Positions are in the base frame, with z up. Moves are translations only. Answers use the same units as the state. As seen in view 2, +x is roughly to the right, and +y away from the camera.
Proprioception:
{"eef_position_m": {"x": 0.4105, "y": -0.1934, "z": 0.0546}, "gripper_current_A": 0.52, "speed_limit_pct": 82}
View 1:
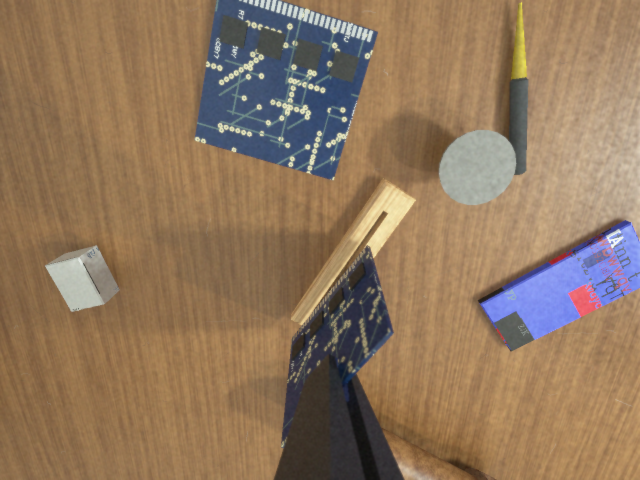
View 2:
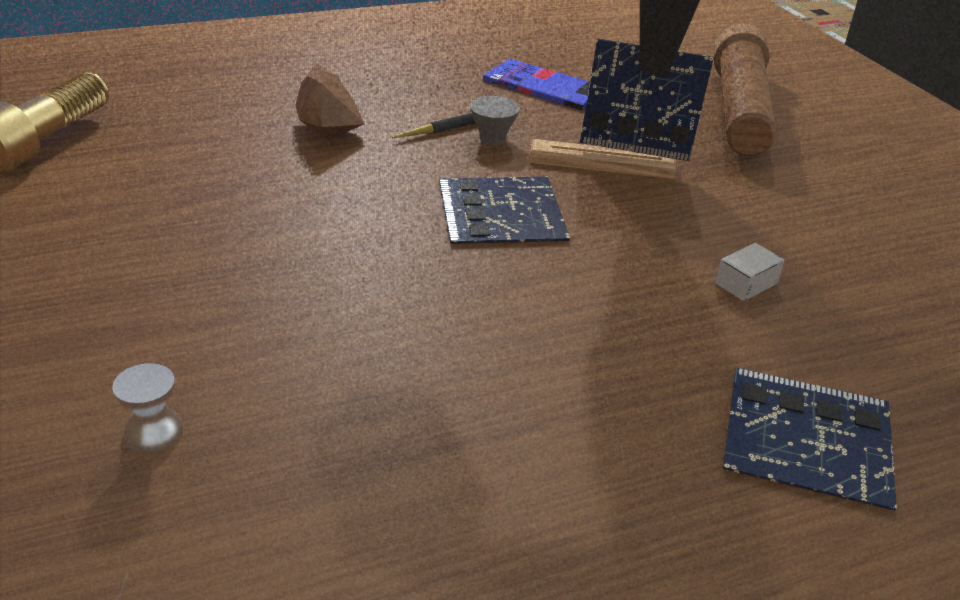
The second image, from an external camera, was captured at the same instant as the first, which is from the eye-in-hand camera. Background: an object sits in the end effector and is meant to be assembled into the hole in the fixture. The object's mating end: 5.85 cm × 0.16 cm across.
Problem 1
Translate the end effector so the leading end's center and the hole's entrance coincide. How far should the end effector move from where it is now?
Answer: {"x": -0.0146, "y": 0.0003, "z": -0.0027}
